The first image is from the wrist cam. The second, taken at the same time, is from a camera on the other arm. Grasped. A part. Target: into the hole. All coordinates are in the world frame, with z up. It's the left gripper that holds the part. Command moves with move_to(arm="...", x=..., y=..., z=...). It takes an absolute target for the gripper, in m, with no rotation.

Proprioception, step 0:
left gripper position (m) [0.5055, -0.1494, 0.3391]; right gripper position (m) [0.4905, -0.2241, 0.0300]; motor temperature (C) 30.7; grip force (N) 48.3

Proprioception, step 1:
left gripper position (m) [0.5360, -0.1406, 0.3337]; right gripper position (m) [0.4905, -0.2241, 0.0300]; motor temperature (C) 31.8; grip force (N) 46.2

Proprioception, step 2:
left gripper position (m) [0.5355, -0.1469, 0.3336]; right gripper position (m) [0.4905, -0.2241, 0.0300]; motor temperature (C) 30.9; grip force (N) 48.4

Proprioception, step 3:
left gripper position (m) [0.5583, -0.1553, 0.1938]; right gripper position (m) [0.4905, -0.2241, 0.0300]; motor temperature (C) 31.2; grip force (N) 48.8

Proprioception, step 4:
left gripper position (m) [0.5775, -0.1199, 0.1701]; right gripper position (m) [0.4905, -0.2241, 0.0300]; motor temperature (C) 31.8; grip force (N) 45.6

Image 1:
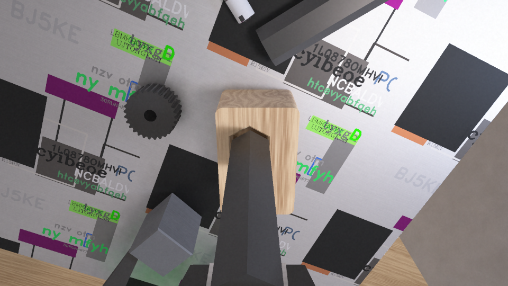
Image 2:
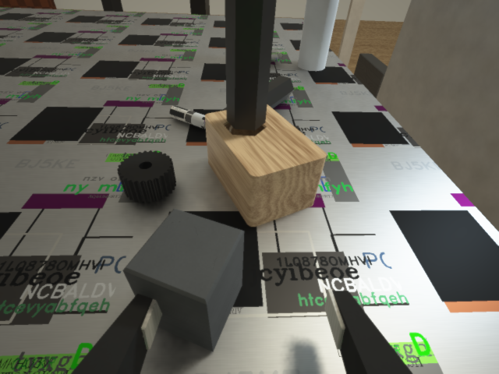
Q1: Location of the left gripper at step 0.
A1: [0.5055, -0.1494, 0.3391]

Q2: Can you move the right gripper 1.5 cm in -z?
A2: move_to(arm="right", x=0.4905, y=-0.2241, z=0.0150)

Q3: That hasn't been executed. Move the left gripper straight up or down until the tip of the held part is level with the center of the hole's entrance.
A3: move_to(arm="left", x=0.5775, y=-0.1199, z=0.1663)
